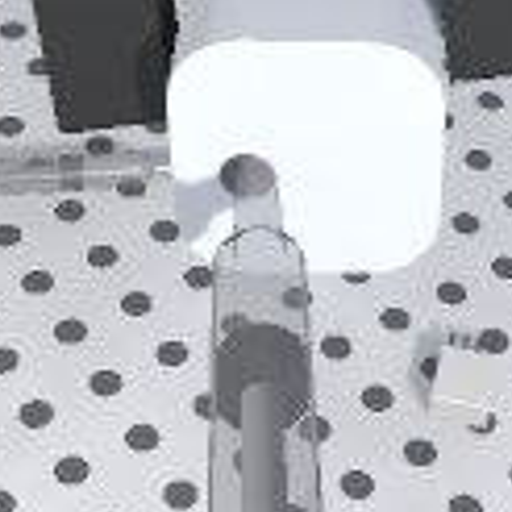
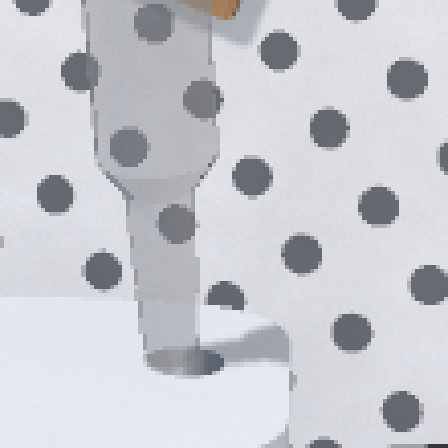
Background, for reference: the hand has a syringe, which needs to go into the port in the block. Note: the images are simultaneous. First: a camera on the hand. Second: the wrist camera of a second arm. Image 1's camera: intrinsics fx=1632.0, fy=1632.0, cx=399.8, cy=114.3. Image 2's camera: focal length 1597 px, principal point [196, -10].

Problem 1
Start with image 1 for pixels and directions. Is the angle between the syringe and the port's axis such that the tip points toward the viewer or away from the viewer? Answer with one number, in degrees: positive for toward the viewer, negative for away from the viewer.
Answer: -8.6

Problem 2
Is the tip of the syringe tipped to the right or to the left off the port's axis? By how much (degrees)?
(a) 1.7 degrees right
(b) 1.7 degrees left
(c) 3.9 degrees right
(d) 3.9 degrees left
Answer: d
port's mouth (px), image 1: [247, 176]
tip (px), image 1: [257, 179]
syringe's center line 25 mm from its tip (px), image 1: [260, 305]
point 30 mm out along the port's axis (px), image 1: [226, 361]
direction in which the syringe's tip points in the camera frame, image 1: [-0.09, -0.49, 0.87]
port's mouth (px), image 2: [185, 361]
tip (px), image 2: [171, 354]
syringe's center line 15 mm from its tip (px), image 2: [159, 188]
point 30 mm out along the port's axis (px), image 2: [196, 8]
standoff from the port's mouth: 0.5 mm
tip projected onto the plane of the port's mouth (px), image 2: [171, 361]
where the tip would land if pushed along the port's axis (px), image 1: [257, 176]
